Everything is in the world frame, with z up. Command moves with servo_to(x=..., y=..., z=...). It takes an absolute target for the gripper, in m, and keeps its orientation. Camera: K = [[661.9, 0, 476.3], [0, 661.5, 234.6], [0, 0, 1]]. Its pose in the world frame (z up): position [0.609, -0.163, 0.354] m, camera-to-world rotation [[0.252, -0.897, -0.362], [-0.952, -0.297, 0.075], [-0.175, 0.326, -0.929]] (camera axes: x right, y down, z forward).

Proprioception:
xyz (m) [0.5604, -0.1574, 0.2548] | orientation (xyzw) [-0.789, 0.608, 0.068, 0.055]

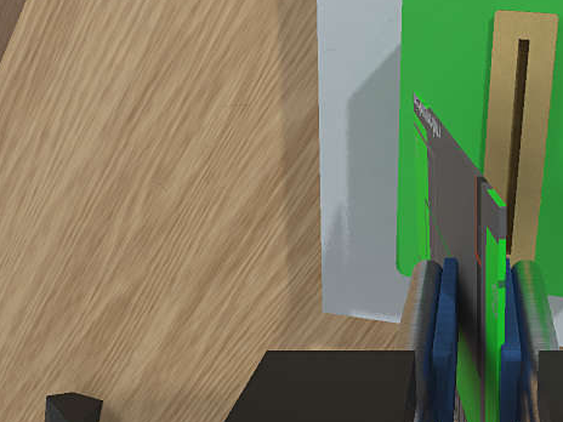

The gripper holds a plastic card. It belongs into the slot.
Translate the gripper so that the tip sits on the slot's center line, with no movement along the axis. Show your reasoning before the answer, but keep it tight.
Now at [0.5604, -0.1574, 0.2548]
Move by [0.0153, -0.0186, 0.0000]
x: 0.5604 + 0.0153 = 0.5757
y: -0.1574 - 0.0186 = -0.1760
z: 0.2548 + 0.0000 = 0.2548
=> servo_to(x=0.5757, y=-0.1760, z=0.2548)

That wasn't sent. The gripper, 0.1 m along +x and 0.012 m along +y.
servo_to(x=0.6604, y=-0.1454, z=0.2548)
